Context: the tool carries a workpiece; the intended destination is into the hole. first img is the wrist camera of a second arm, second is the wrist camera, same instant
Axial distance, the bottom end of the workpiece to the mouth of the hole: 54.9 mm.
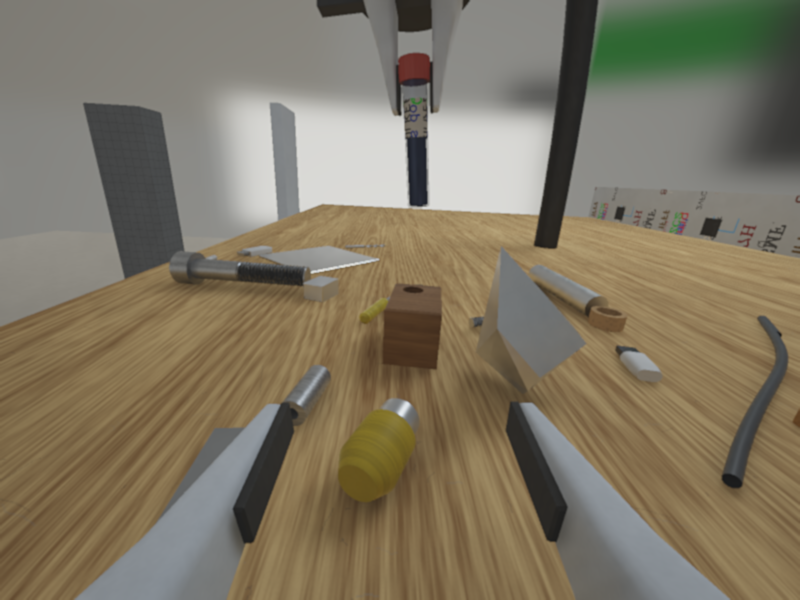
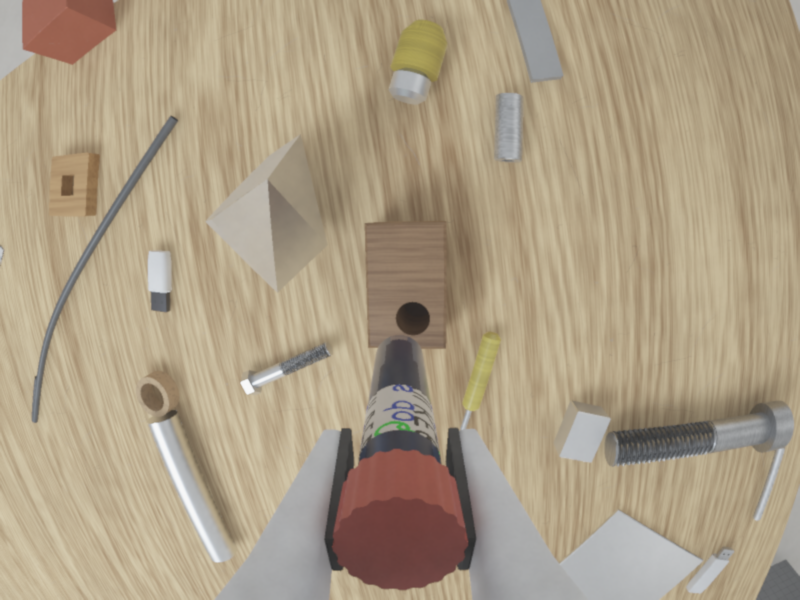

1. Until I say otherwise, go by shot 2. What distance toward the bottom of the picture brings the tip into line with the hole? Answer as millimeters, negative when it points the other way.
1.6
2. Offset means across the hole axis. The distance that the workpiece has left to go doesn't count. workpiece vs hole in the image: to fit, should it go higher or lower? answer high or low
low
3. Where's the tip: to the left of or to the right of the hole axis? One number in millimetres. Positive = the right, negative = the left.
0.0
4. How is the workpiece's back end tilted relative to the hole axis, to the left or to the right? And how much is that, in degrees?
6° right
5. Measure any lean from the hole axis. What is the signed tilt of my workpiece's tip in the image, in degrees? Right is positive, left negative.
-6°
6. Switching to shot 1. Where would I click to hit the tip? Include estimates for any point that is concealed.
(418, 206)
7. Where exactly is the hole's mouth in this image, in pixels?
(413, 289)
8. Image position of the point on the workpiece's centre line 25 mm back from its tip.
(417, 163)
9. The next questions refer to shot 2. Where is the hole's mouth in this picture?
(412, 318)
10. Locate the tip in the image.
(399, 356)
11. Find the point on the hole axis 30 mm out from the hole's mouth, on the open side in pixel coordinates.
(406, 338)
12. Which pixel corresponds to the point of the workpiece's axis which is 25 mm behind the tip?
(399, 390)
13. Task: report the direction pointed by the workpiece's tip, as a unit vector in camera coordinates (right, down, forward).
[0.00, -0.19, 0.98]
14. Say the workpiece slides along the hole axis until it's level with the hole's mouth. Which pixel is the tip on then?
(413, 314)
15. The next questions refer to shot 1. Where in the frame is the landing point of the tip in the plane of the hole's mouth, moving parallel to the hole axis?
(412, 290)
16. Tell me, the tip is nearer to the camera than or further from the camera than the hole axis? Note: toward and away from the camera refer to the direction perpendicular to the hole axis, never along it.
nearer
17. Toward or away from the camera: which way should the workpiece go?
Away from the camera
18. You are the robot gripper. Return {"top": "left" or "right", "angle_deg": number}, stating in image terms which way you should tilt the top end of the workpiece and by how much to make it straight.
{"top": "right", "angle_deg": 6}
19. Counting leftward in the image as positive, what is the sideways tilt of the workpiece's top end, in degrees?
6°
